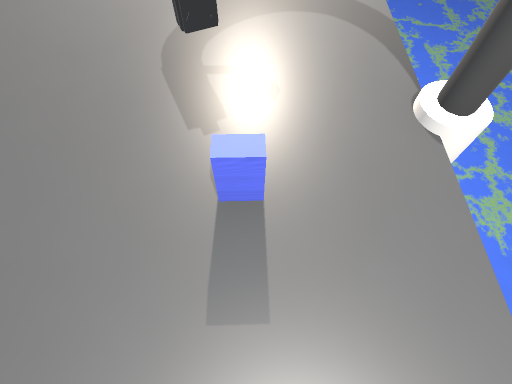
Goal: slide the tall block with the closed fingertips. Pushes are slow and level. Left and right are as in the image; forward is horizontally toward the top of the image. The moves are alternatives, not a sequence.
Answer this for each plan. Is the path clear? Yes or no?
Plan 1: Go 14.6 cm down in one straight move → No
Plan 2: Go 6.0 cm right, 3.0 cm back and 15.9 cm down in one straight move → No
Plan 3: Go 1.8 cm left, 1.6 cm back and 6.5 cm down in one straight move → Yes
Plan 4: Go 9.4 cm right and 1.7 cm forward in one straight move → Yes
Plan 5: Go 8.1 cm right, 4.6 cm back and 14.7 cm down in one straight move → No
